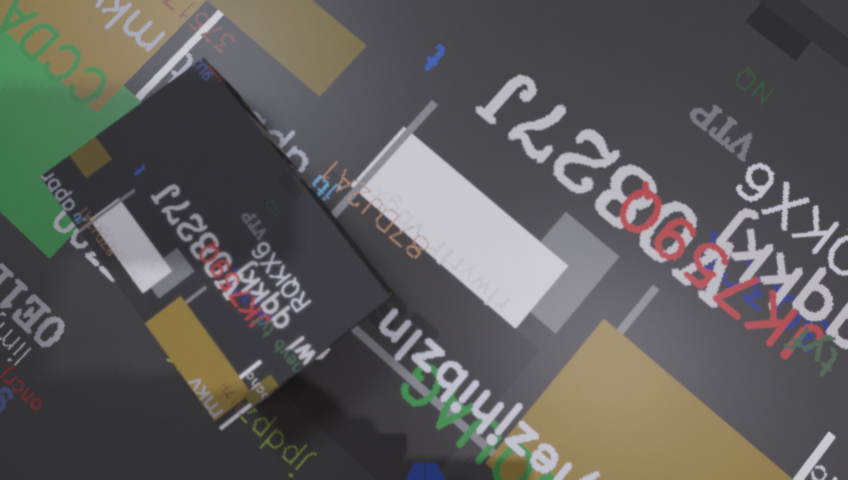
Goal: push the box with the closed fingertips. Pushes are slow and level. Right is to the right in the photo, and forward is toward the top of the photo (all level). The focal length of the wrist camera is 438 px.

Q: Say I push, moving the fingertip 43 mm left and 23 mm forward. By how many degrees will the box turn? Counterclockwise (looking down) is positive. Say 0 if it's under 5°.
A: -8

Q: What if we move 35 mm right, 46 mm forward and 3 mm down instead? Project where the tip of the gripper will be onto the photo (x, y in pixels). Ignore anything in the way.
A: (560, 279)
